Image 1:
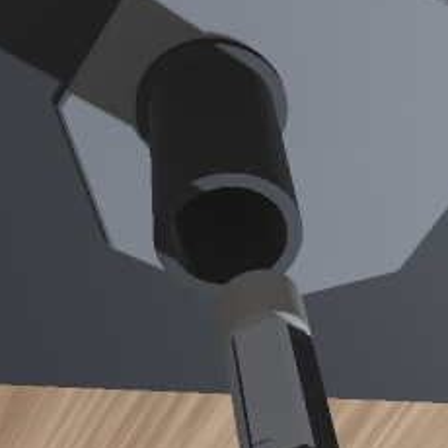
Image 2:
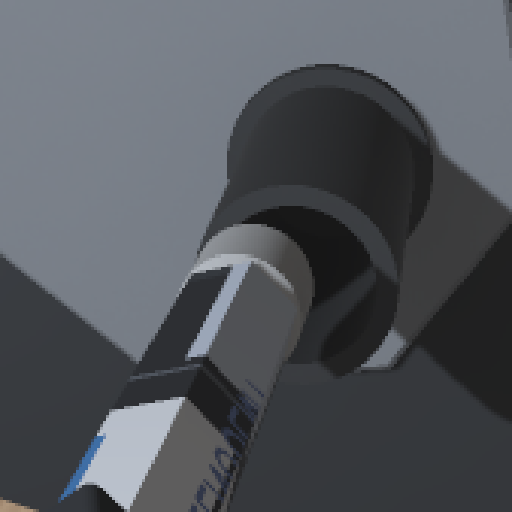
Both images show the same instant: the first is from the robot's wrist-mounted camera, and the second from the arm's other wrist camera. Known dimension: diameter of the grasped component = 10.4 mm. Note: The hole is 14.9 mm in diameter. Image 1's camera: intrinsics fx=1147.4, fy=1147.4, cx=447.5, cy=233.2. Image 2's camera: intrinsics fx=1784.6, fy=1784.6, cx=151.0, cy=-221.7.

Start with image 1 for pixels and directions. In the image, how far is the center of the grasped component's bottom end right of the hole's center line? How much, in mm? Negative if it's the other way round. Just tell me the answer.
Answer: +2
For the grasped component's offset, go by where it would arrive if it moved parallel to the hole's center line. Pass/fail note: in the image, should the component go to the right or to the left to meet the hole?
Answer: To the left
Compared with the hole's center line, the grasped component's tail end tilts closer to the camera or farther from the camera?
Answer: Farther
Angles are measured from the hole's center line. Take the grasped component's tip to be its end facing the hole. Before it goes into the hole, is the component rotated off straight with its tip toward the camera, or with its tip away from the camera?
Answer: It's rotated with its tip toward the camera.
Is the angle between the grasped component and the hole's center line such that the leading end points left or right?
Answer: Left
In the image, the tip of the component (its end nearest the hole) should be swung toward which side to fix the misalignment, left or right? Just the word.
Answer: right
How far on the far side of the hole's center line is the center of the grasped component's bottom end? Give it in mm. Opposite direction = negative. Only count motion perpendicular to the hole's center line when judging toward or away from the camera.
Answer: +4
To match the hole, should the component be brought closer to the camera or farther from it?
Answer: Closer
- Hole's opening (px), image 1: (229, 236)
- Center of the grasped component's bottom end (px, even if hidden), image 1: (258, 298)
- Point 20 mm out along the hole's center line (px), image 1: (242, 332)
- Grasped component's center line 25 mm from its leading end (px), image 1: (287, 441)
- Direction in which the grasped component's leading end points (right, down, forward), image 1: [-0.25, -0.56, 0.79]
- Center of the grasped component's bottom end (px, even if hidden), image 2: (255, 279)
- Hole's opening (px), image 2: (295, 284)
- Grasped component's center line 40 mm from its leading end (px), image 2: (159, 482)
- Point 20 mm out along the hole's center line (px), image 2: (268, 375)
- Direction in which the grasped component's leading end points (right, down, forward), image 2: [0.21, -0.06, 0.98]
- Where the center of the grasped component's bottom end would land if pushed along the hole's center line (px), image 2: (268, 243)
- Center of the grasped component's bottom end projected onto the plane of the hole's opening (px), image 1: (251, 258)
